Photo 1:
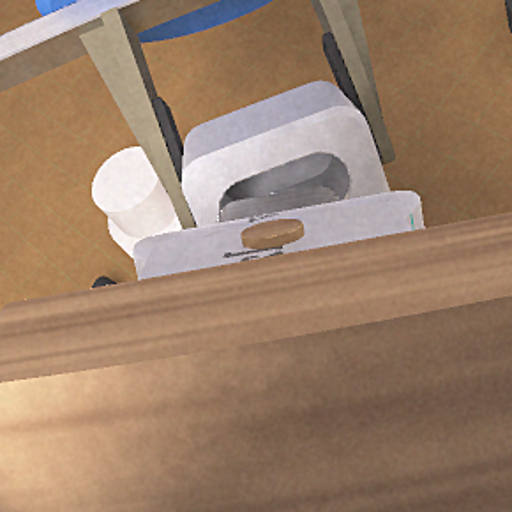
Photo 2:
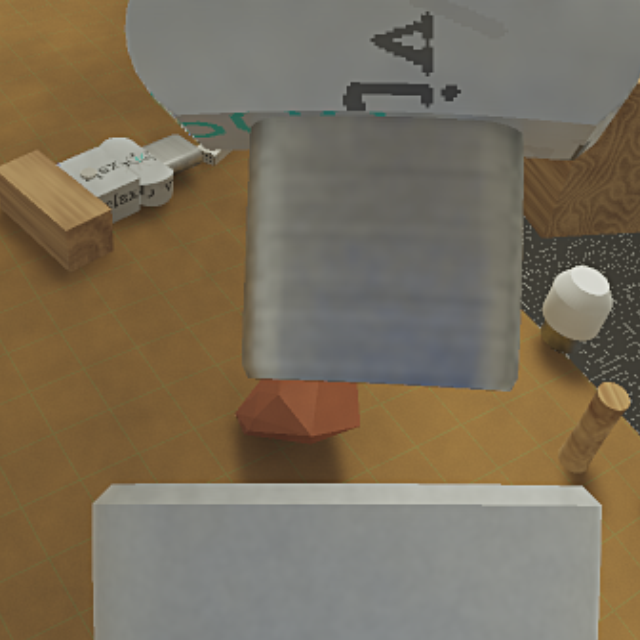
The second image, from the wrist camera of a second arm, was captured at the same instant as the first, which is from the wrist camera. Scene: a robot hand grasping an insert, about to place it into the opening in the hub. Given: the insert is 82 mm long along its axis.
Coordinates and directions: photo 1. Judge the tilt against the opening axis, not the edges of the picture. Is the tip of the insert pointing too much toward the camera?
No
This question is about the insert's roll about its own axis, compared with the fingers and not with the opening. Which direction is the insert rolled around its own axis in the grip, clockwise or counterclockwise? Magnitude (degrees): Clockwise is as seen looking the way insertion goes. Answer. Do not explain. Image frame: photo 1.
counterclockwise, 11 degrees
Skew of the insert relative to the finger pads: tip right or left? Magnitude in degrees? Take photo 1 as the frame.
right, 2 degrees
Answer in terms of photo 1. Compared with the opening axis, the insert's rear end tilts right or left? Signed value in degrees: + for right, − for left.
-2
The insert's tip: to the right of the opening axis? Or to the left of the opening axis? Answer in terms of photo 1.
left
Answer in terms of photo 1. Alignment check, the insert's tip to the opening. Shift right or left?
right
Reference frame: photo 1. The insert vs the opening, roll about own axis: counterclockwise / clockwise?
clockwise
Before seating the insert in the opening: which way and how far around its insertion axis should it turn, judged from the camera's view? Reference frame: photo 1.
counterclockwise 10°
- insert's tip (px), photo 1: (278, 214)
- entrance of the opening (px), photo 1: (285, 195)
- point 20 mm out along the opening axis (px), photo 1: (298, 234)
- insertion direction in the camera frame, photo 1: [-0.06, -0.37, 0.93]
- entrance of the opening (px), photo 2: (352, 485)
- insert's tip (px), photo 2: (378, 383)
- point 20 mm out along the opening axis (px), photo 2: (350, 240)
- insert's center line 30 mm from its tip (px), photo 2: (387, 31)
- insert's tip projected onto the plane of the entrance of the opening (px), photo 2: (379, 485)
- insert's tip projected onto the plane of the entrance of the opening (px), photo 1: (274, 200)
